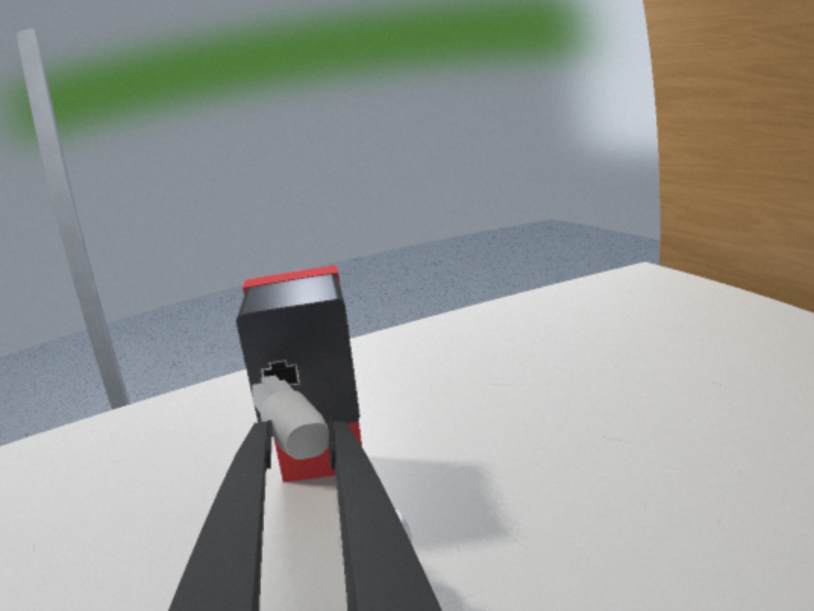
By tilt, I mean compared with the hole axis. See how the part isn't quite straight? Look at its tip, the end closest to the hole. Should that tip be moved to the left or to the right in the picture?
Right
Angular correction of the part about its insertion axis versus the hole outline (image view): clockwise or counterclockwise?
counterclockwise
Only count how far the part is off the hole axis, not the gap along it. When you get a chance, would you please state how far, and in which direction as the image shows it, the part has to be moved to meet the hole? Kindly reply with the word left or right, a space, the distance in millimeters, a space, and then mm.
right 3.9 mm
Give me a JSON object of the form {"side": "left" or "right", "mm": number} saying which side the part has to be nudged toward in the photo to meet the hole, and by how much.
{"side": "right", "mm": 3.9}
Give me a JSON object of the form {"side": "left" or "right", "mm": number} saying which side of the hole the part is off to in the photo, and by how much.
{"side": "left", "mm": 3.9}
